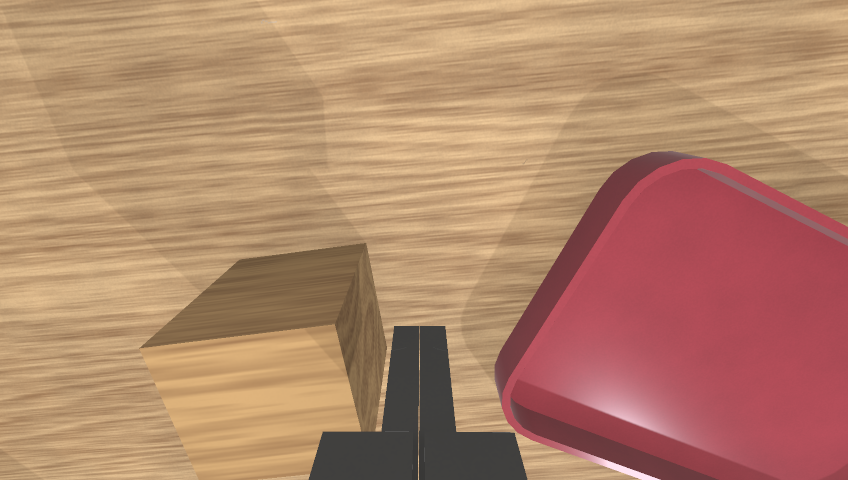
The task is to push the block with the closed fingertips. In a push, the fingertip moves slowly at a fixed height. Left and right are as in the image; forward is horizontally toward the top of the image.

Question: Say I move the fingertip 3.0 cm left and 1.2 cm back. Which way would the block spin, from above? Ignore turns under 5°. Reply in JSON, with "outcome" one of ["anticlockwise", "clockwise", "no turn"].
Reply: {"outcome": "clockwise"}
